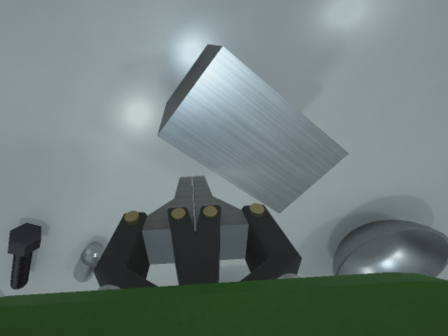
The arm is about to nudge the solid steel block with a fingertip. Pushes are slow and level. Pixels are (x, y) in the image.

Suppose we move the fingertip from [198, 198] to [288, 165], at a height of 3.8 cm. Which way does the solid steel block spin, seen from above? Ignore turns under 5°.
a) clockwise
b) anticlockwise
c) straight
b
